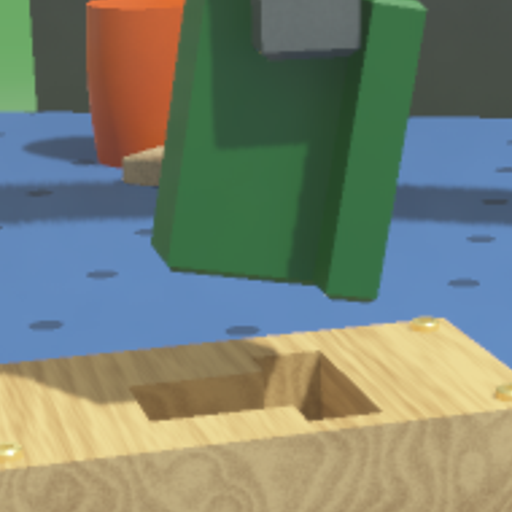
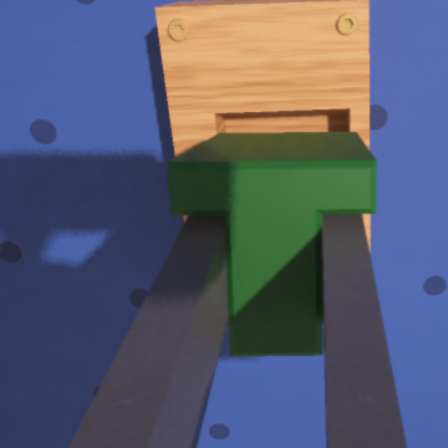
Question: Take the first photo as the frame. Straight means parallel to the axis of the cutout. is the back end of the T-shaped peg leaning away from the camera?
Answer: yes
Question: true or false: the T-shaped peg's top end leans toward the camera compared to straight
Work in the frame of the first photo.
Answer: false
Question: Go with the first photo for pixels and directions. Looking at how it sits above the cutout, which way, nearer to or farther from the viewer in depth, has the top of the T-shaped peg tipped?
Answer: Away from the viewer
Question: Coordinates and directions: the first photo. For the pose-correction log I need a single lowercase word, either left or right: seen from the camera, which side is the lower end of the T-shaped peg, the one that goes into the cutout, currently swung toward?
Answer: left
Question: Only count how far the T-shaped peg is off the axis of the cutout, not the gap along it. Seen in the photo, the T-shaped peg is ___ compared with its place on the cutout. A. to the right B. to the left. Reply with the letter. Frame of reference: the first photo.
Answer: A
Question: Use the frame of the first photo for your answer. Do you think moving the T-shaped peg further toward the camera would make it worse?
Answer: Yes
